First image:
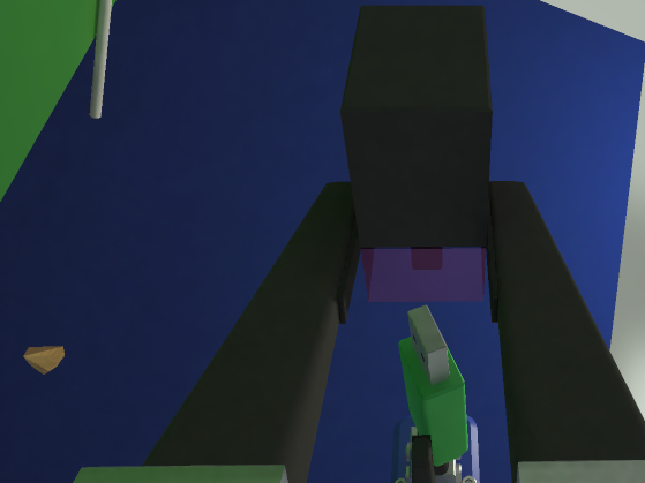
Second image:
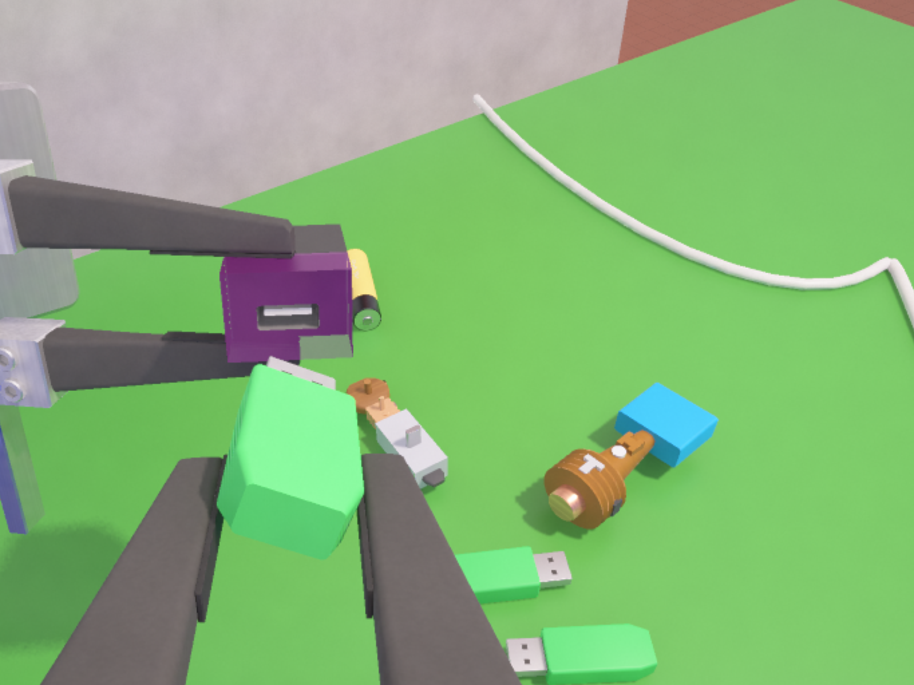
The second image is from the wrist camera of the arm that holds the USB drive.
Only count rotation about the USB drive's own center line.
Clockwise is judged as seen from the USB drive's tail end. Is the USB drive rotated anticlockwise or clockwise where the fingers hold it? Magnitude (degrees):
21° clockwise
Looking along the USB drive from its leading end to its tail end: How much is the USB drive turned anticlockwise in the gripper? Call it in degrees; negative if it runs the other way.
21
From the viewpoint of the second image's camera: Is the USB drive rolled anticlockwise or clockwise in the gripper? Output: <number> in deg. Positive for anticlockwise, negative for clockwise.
-21
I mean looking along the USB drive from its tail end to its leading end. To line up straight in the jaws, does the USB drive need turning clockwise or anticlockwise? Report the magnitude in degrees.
21° anticlockwise
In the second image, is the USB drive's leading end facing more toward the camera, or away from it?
away
